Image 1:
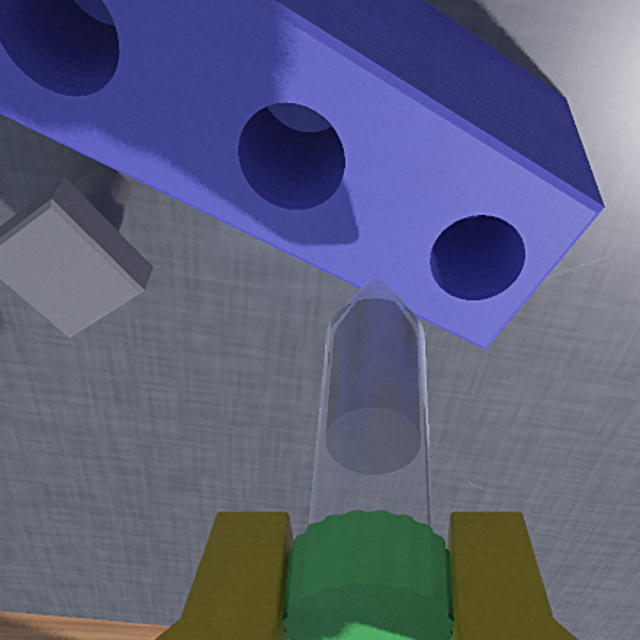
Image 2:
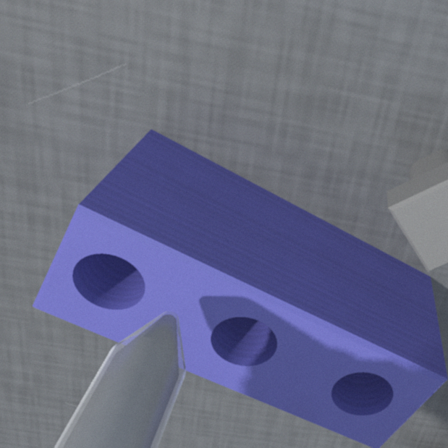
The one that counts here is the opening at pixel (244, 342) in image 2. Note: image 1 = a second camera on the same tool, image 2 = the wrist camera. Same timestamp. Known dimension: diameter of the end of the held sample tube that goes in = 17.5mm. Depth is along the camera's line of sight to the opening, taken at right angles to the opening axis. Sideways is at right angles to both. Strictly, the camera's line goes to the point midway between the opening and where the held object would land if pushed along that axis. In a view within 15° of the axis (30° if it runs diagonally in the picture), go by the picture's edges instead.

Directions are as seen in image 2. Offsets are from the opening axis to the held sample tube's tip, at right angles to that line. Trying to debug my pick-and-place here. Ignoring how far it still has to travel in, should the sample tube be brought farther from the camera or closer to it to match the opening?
Farther
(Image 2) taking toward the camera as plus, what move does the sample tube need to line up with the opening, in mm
-12.9 mm
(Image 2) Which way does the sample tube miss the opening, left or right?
left
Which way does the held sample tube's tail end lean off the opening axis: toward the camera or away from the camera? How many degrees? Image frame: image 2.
0 degrees
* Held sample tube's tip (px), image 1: (376, 288)
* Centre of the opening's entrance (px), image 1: (291, 159)
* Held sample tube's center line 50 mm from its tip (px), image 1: (372, 486)
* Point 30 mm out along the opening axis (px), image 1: (275, 251)
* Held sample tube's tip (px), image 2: (170, 317)
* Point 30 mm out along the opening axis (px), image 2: (217, 435)
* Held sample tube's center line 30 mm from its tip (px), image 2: (120, 421)
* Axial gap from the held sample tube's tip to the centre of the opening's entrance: 11.5 mm
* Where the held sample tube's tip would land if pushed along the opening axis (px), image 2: (184, 288)
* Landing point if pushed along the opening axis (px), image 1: (377, 255)
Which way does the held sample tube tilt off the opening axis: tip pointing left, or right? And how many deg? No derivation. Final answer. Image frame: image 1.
0 degrees
